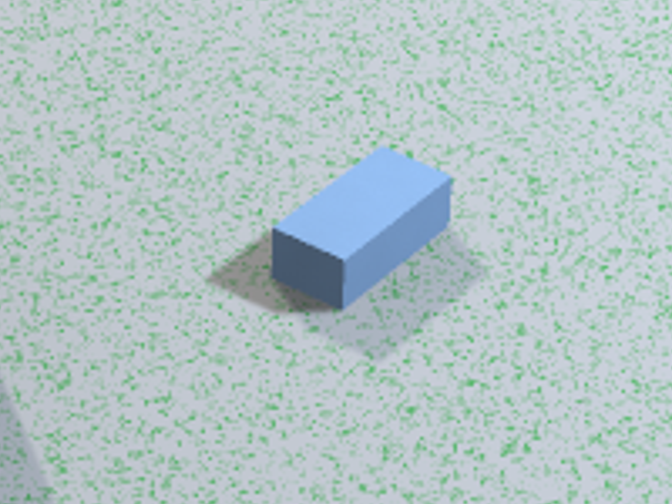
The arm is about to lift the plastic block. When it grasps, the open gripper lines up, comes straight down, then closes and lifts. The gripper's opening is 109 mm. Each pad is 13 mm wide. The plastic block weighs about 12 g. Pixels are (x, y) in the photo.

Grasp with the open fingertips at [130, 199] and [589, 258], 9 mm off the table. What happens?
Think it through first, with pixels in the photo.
Way in: clear.
The fingers overlap it by 5 mm from their tips.
Width at the pads: 29 mm
Once gripped, the pads press on it head-on.
Weight: about 12 g
Center of mass: [362, 226], 5 mm horizontally from the middle of where it's gripped
The pads can hold that.
Answer: It's held firmly, and lifts cleanly.
